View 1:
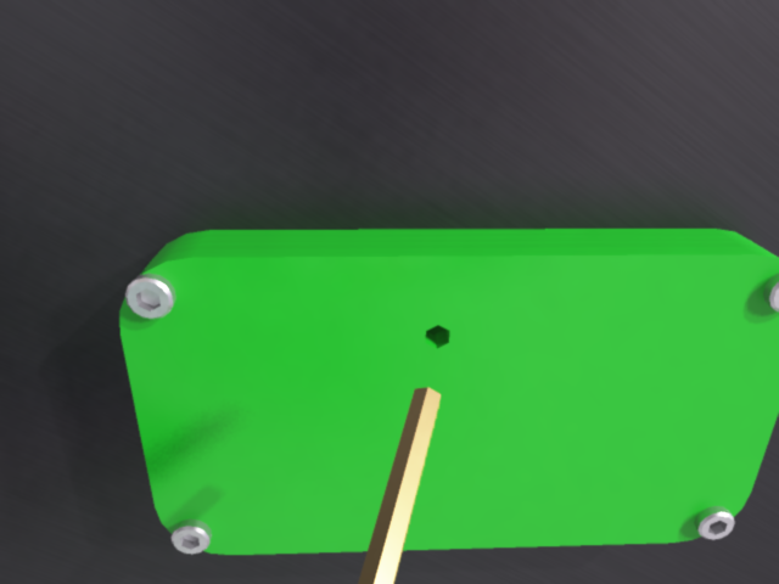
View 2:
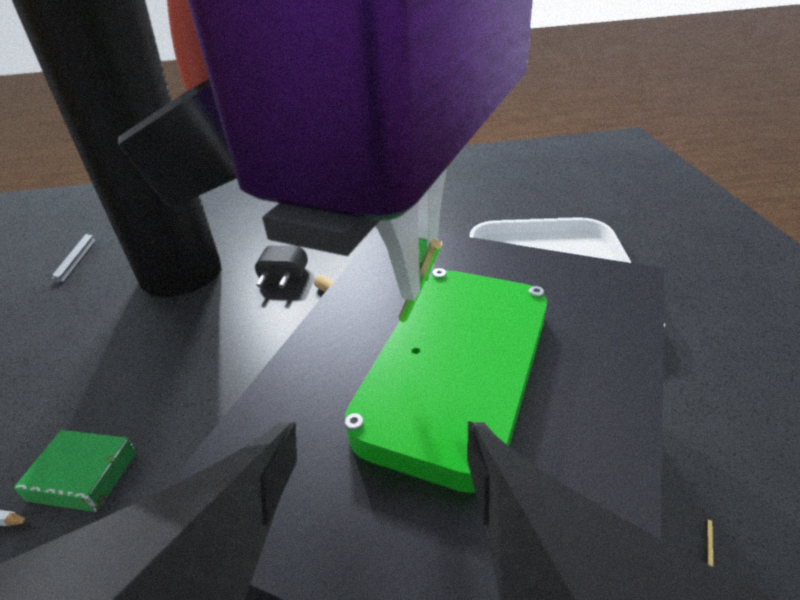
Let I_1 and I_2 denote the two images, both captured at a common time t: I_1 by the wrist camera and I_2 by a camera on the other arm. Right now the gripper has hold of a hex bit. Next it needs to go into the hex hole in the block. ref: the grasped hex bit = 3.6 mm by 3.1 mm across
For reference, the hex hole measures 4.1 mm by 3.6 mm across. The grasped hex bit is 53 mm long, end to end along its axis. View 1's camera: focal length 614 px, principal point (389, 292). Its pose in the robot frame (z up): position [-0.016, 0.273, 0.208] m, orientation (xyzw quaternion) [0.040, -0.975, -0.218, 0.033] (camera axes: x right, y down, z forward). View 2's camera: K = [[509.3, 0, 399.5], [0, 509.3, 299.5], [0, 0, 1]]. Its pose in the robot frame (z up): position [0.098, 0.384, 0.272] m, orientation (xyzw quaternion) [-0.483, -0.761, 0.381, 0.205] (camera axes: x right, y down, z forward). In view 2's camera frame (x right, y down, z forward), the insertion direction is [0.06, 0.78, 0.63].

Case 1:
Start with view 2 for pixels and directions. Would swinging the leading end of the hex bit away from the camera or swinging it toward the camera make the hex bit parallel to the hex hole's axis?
toward
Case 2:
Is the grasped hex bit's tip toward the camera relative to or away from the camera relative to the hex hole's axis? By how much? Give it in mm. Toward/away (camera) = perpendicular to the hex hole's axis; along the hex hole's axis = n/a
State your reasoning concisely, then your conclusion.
View 2: leading end at (402, 318), hex hole at (415, 350)
View 1: leading end at (427, 394), hex hole at (437, 336)
Let g be the gap along the axis, d the offset away from view 2's camera, and s the offset to the right in view 2
s ≈ -4.2 mm
In view 2 it looks 12.2 mm out along the axis: 0.71 g + 0.7 d + 0.01 s = 12.2
In view 1 it looks -2.7 mm across the axis (right is positive): 0.99 d + 0.17 s = -2.7
Solving: g = 19.2 mm, d = -2.0 mm
Answer: 2.0 mm toward
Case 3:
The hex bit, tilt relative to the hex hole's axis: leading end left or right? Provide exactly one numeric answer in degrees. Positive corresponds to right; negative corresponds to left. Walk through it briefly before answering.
Leading end at (402, 318)
50 mm back along its center line: (434, 247)
If it were straight, that would be at (394, 197)
The difference has a component of 35.8 px right
At about 3.35 px/mm, that's 35.8 / 3.35 = 10.7 mm
Its rear end leans asin(10.7 / 50) = 12° that way, so its leading end points left
Answer: -12
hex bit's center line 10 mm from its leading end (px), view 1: (407, 470)
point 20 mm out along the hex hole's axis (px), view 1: (457, 419)
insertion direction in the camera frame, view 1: [-0.05, -0.43, 0.90]
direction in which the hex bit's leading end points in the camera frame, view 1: [0.26, -0.71, 0.65]
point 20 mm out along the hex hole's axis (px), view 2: (413, 312)
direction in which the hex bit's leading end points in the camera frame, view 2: [-0.17, 0.44, 0.88]
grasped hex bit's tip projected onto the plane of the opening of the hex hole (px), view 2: (405, 355)
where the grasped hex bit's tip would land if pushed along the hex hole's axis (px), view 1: (414, 318)
